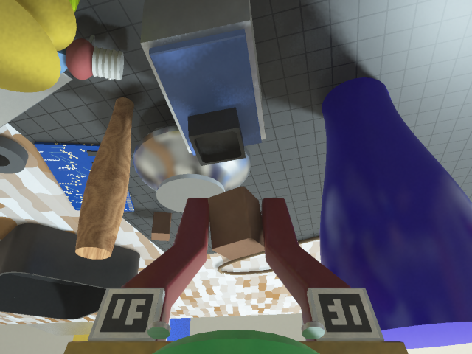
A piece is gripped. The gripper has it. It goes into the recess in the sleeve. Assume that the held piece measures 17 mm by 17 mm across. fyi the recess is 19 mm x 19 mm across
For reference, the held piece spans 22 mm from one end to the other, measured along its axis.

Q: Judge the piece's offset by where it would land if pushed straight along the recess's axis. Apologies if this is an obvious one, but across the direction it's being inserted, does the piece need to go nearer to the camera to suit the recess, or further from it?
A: nearer

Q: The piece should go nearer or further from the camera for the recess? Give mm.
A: Nearer, 4.3 mm.

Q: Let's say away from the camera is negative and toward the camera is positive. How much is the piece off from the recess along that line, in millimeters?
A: -4.3 mm

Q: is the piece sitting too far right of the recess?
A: yes

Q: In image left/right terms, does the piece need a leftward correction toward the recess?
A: Yes

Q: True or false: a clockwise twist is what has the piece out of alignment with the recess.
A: False

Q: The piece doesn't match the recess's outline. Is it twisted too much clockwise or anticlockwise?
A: anticlockwise

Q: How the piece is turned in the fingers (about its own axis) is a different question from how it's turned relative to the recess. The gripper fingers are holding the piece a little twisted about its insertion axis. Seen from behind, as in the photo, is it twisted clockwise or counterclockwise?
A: Counterclockwise
